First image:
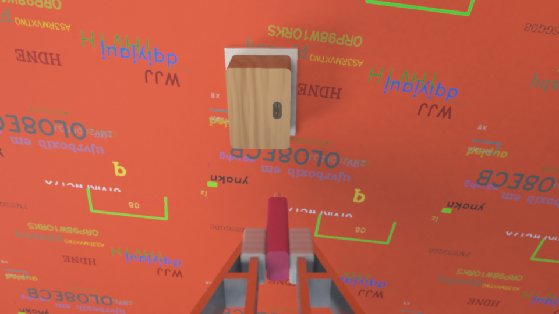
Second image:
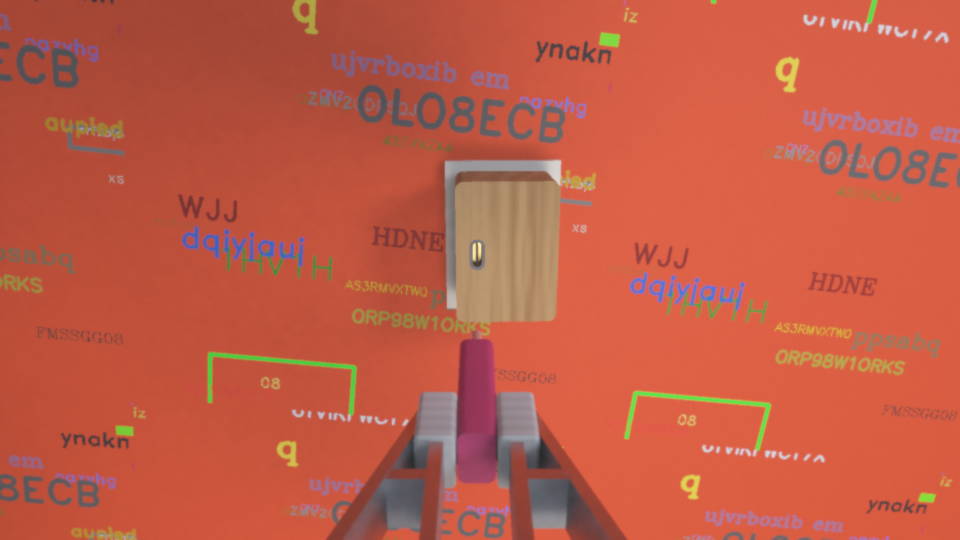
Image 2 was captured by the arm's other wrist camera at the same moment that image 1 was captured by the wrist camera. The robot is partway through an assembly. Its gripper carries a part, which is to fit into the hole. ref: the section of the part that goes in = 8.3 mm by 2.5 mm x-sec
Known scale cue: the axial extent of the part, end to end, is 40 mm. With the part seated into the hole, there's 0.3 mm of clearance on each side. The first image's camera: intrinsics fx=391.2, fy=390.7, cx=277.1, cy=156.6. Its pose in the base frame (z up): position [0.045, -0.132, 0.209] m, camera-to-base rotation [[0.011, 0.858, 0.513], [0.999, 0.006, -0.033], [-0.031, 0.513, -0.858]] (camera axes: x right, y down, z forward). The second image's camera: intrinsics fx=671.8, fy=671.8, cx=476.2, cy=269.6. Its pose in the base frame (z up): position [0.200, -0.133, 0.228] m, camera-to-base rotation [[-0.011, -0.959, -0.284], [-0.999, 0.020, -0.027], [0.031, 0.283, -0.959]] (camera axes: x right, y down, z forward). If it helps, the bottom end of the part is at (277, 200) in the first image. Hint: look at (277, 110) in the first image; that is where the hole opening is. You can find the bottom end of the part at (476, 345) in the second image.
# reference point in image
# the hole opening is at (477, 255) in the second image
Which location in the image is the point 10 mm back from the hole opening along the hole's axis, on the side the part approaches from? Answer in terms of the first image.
(276, 117)
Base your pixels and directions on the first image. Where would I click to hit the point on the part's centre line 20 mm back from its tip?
(277, 229)
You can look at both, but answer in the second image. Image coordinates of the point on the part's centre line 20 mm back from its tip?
(476, 395)
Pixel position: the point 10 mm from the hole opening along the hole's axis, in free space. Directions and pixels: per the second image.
(478, 262)
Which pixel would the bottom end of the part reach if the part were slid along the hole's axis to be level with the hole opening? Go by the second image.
(469, 251)
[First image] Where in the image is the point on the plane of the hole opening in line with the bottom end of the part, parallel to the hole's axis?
(282, 112)
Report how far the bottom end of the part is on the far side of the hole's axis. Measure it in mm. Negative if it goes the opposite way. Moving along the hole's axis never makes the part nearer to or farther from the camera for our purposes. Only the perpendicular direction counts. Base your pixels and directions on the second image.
-1.5
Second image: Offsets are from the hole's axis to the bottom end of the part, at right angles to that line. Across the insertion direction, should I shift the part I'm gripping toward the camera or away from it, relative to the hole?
I should shift it away from the camera.
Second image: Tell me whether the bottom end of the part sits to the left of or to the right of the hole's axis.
left
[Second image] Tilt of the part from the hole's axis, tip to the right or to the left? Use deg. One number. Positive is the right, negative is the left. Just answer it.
2
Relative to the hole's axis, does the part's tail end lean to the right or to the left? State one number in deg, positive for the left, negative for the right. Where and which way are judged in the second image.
2
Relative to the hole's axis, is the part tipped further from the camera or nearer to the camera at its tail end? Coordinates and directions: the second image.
further
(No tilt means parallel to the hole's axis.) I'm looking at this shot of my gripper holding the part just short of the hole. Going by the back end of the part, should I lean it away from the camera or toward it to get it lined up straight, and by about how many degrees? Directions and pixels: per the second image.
Toward the camera, 7°
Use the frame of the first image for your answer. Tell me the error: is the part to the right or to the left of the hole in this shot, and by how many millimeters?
To the right, 2.9 millimeters
